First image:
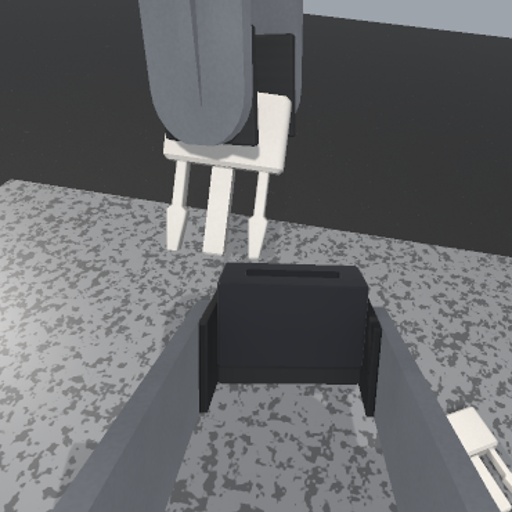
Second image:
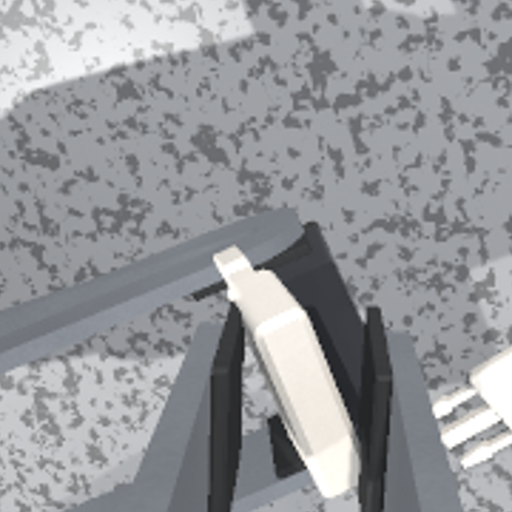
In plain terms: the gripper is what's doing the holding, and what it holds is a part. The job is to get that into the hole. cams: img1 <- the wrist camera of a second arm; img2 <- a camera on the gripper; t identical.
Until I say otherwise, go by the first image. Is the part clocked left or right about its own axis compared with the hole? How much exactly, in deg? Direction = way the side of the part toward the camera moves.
left, 3.2 degrees

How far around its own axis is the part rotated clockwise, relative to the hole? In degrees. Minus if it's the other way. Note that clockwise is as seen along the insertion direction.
+3.2

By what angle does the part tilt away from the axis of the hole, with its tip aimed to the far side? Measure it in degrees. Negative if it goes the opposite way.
-9.8

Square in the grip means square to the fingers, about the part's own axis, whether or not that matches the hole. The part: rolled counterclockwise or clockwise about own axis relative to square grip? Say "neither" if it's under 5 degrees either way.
counterclockwise

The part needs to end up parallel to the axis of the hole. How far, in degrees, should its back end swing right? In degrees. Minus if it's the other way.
-5.6

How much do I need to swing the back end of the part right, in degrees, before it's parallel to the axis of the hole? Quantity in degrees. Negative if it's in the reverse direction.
-5.6

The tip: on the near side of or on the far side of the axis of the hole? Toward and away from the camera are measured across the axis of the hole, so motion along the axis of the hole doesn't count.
near side

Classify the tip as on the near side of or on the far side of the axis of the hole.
near side

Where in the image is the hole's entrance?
(293, 273)

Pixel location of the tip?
(214, 254)

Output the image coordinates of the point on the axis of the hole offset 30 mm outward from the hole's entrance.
(298, 158)

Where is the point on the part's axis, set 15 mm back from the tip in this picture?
(221, 192)

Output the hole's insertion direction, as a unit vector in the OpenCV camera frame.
[-0.05, 0.97, 0.24]

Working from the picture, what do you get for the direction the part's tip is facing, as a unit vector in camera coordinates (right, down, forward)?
[-0.13, 0.99, 0.06]

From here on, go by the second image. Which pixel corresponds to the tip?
(248, 305)

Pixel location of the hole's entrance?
(328, 368)

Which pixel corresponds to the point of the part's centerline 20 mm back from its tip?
(279, 352)

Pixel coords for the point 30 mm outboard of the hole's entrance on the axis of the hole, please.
(352, 452)

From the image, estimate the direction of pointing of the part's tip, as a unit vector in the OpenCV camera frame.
[-0.32, -0.24, 0.92]

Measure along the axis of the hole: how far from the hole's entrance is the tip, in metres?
0.0067 m

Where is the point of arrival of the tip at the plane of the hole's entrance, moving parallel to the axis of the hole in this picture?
(246, 292)

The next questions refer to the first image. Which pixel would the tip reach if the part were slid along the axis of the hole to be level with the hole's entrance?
(214, 280)
